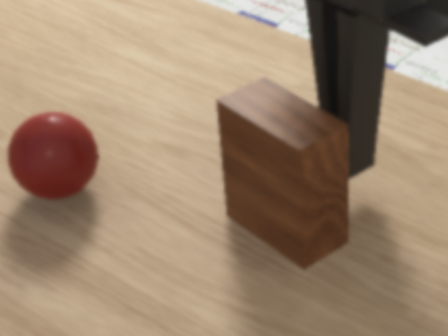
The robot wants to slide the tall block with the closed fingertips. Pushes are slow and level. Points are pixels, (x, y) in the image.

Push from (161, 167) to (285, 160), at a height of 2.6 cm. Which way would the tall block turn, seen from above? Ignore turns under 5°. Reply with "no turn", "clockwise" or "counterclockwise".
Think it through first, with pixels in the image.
In the image, it goes mostly right.
The center of mass is at (284, 172). Projected to the push's height, it's at (285, 191).
The push's line passes above the center of mass.
Pushing right, above the center of mass, turns it clockwise.
Answer: clockwise
